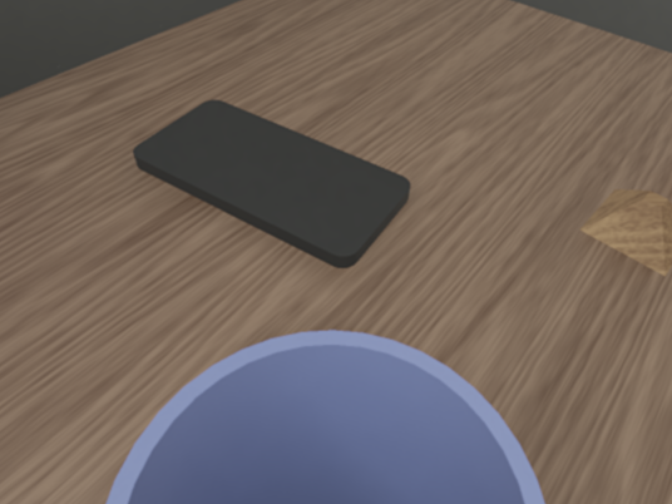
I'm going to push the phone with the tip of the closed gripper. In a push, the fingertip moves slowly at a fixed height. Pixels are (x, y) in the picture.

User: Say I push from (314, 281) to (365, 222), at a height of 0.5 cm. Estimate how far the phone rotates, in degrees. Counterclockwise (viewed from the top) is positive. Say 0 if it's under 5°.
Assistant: 19
